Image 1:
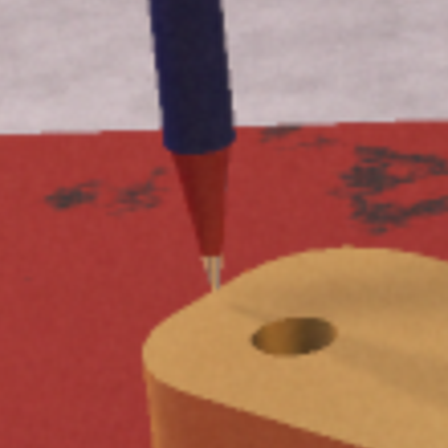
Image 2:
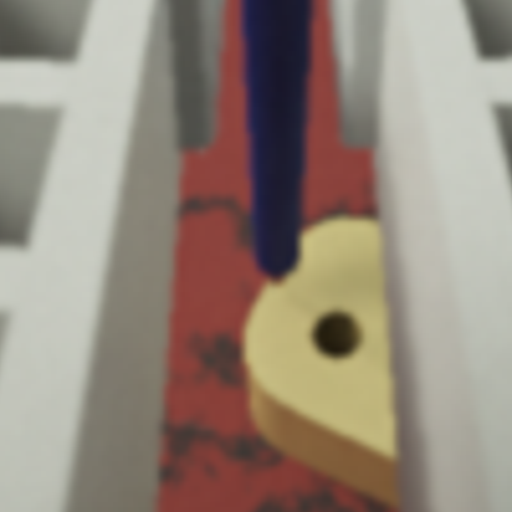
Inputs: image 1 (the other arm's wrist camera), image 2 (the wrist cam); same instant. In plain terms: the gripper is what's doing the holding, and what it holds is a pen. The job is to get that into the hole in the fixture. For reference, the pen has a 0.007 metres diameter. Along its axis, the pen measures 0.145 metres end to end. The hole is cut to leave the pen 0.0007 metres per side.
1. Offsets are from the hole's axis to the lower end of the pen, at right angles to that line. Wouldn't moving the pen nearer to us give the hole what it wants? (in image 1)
Yes
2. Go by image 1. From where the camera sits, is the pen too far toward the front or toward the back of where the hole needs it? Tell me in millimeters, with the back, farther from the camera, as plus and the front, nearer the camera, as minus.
+10 mm
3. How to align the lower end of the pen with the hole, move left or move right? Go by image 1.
right
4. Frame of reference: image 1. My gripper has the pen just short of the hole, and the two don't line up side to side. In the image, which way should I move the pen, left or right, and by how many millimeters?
Right, 7 mm
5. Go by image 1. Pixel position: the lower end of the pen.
(215, 289)
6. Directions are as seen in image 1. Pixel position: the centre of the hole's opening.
(294, 336)
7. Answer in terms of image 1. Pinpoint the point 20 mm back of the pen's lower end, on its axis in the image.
(195, 99)
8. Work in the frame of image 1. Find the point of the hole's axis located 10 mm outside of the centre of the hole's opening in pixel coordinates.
(284, 239)
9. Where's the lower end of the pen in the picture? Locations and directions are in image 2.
(277, 287)
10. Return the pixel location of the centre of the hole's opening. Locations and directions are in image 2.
(337, 335)
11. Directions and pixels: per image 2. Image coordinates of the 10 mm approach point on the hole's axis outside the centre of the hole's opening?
(340, 318)
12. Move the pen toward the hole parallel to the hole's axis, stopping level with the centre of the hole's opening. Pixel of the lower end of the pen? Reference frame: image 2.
(277, 290)
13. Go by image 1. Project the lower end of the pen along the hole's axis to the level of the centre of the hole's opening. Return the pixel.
(216, 300)
